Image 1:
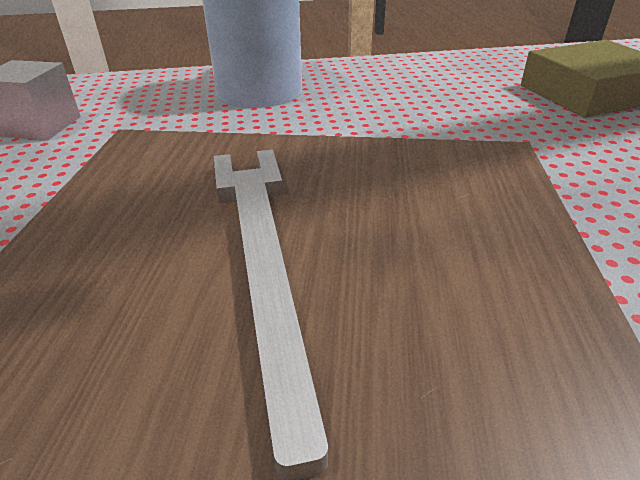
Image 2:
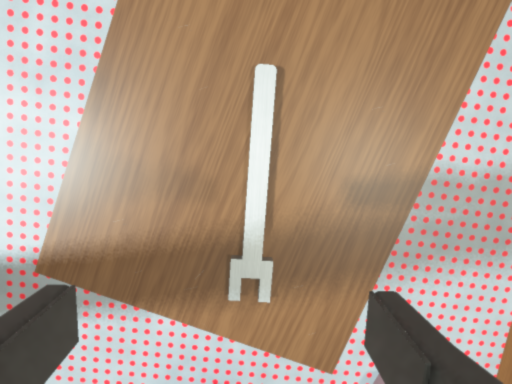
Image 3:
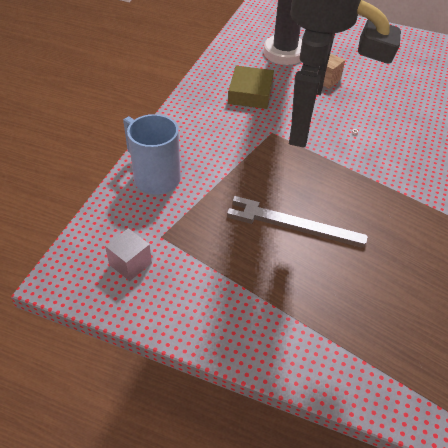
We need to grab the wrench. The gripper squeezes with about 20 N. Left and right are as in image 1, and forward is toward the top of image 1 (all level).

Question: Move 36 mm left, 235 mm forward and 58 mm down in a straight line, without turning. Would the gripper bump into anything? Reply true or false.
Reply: false
